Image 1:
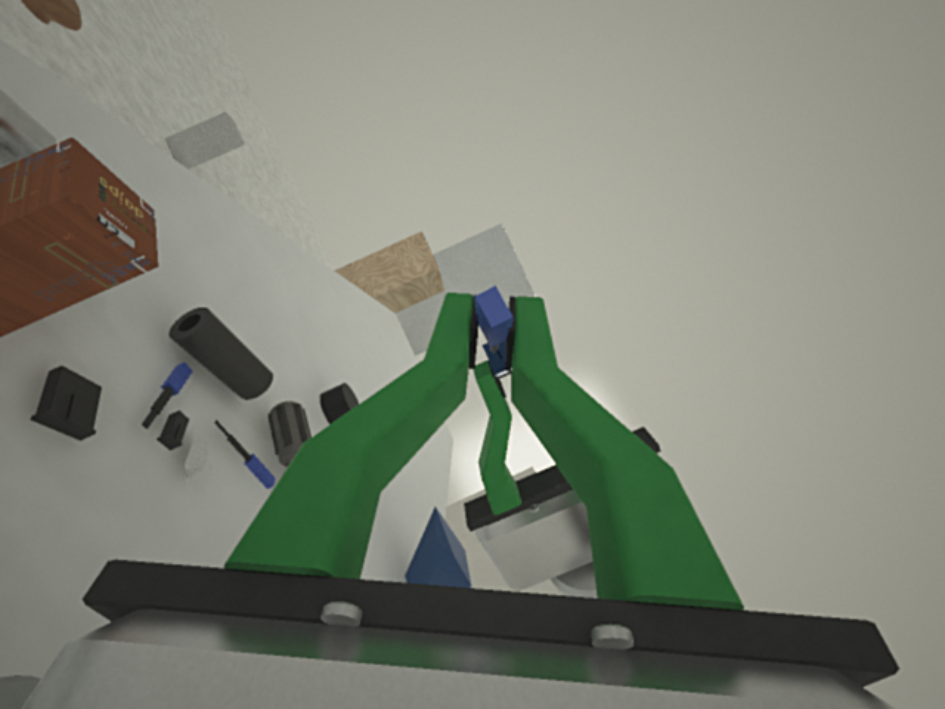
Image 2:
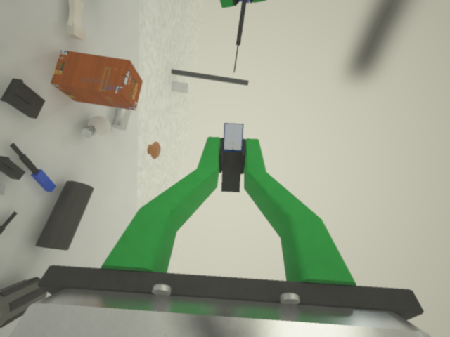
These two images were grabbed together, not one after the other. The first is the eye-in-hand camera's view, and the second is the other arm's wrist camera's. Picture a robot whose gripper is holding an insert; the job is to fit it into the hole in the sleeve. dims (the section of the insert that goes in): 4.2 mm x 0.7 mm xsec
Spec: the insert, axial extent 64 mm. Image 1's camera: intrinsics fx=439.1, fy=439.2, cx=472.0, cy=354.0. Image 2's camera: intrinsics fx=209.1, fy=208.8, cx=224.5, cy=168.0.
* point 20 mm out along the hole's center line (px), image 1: (496, 350)
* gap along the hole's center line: 28 mm
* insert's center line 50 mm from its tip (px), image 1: (493, 319)
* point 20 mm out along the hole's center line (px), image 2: (235, 86)
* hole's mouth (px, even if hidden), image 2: (233, 123)
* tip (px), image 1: (491, 348)
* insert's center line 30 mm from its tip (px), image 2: (242, 10)
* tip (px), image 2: (234, 71)
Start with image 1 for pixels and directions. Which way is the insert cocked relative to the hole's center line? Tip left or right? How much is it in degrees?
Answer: left, 5°
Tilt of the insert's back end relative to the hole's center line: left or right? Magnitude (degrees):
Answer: right, 5°
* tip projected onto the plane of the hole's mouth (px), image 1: (496, 355)
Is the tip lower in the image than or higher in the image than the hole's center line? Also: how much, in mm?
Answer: 0 mm
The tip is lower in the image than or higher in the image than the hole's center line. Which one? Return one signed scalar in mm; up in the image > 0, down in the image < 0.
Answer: 0
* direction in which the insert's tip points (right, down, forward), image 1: [0.03, 0.13, 0.99]
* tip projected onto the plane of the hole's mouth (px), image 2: (231, 123)
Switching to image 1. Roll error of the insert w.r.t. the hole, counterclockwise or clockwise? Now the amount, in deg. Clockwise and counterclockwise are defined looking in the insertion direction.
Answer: Can't tell exactly from this view: probably between 19° clockwise and 16° counterclockwise. I'd look again from closer, or from another side.
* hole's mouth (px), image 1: (499, 355)
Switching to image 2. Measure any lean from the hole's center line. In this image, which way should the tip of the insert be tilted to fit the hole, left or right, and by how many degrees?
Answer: Right, 6 degrees
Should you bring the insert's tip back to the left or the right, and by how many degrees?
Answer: The right, 6°
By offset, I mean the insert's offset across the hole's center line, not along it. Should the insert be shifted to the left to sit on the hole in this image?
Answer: No
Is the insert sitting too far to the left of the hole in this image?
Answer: Yes
